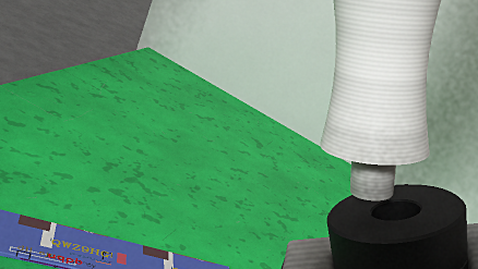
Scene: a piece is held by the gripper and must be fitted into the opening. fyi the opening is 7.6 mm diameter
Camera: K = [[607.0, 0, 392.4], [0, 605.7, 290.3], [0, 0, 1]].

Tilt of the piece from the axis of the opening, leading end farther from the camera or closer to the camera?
Closer
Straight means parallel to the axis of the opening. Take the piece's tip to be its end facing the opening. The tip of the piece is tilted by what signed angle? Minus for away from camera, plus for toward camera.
+2°
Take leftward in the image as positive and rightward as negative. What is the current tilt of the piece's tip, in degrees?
10°
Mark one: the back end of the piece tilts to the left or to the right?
right
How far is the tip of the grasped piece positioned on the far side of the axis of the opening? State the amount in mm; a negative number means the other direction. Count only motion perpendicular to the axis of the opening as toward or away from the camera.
1.0
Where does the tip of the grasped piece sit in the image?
[371, 193]
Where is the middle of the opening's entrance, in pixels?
[395, 209]
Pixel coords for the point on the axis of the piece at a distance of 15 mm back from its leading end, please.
[379, 92]
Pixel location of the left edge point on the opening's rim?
[371, 212]
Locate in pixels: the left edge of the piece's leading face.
[349, 191]
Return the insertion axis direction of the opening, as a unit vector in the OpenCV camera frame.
[0.09, 0.85, 0.52]
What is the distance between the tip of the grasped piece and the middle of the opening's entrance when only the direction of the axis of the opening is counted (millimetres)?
2.7
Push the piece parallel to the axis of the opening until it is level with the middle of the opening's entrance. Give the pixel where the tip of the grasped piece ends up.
[373, 209]
